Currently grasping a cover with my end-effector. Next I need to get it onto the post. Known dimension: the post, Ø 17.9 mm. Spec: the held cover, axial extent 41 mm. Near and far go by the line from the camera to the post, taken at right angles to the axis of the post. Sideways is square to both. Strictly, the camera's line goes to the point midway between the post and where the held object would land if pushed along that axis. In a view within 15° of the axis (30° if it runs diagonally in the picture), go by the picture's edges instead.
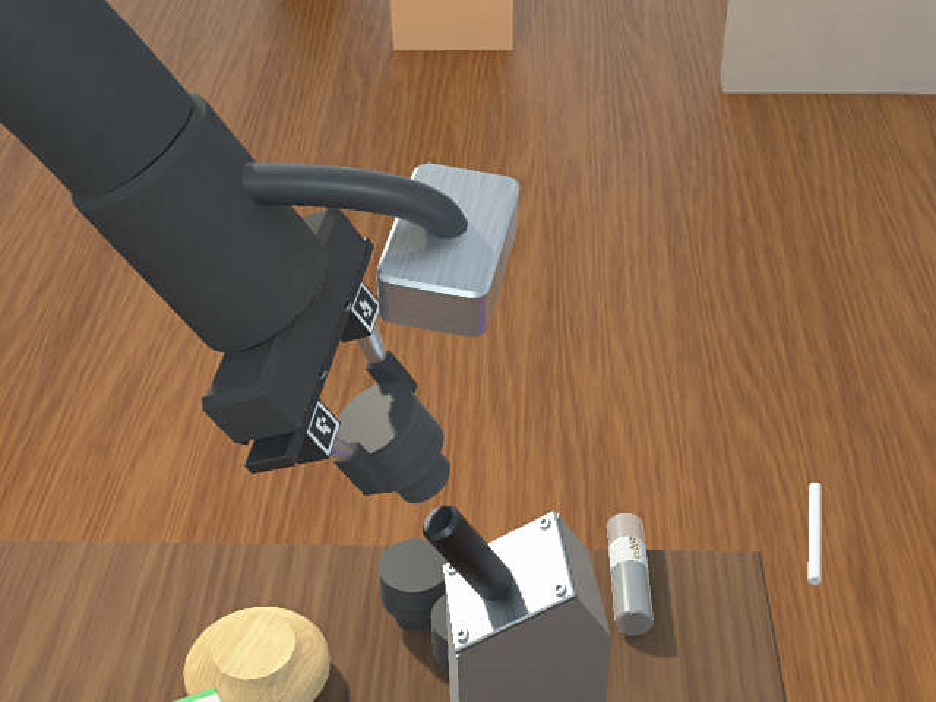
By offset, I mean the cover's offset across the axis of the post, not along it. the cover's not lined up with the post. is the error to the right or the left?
to the right

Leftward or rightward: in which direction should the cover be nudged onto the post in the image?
Leftward

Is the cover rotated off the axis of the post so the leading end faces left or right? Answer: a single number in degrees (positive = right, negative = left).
0

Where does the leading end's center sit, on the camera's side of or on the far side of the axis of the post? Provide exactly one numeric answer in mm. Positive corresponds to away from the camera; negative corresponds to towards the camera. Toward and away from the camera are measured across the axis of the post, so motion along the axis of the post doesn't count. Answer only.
7.5
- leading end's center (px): (425, 479)
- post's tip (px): (438, 520)
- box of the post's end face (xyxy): [424, 506, 452, 533]
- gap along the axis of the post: 14.8 mm
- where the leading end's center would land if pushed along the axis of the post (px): (443, 499)
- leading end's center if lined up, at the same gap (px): (419, 499)
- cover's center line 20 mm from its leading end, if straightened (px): (400, 450)
